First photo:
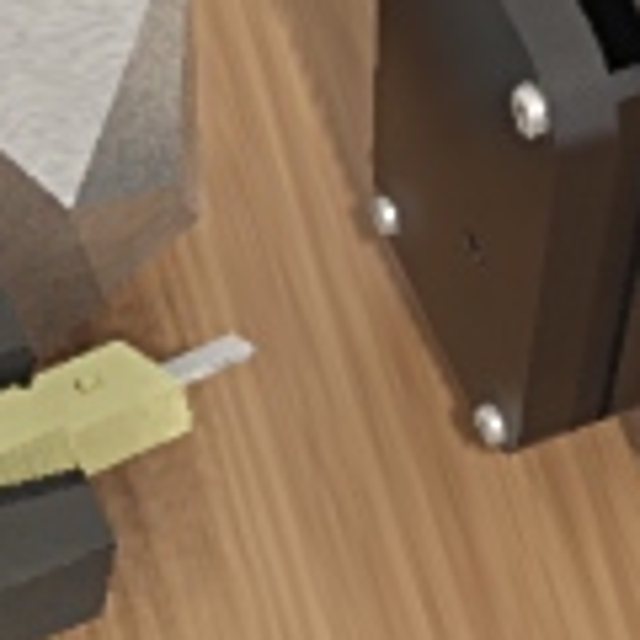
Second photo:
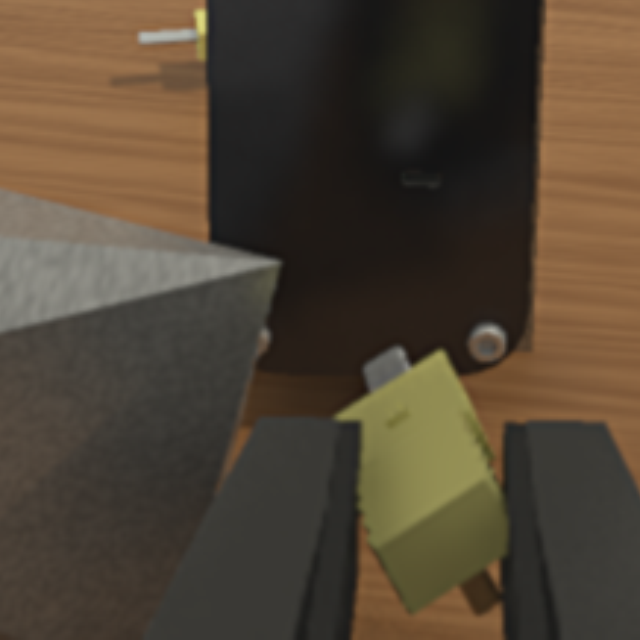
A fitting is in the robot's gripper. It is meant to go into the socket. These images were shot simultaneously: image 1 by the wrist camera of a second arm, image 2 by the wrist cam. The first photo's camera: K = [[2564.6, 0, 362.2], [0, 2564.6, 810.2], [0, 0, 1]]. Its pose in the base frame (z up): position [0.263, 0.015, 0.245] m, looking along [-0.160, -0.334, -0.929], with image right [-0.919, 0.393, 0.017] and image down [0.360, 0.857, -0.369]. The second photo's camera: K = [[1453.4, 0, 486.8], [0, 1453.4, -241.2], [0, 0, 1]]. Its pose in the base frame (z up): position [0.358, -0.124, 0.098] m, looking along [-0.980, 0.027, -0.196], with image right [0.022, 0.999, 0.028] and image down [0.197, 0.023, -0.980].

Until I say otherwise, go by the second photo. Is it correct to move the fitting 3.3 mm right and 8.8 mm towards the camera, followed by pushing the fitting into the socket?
Not yet. Swing the fitting's back end 10 deg left and 12 deg away from the camera, pivoting on its tip. Twist it 28 deg clockwise, as seen from its back end. Then make that move, and slide it straight in.
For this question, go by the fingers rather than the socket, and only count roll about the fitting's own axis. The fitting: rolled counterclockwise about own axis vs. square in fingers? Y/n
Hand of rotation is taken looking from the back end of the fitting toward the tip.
Yes
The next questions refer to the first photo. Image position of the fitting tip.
(242, 344)
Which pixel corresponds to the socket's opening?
(475, 249)
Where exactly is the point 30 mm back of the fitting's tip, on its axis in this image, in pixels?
(10, 448)
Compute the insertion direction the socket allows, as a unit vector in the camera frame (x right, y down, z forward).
[0.92, -0.36, 0.16]
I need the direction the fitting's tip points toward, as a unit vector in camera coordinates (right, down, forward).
[0.81, -0.44, 0.39]
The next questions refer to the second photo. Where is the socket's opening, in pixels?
(422, 179)
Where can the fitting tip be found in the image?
(383, 360)
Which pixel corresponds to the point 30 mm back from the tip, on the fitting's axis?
(430, 494)
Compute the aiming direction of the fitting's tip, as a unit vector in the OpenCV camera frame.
[-0.22, -0.01, 0.98]
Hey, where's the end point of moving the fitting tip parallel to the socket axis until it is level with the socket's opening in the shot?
(392, 240)
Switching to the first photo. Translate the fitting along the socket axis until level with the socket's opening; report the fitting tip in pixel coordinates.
(457, 268)
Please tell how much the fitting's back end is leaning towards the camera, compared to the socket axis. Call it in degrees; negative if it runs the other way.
15
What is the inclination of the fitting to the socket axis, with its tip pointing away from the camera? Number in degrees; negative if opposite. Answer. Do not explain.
15
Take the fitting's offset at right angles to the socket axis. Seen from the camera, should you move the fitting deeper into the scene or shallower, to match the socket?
Shallower
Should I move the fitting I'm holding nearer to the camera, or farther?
I should move it nearer.
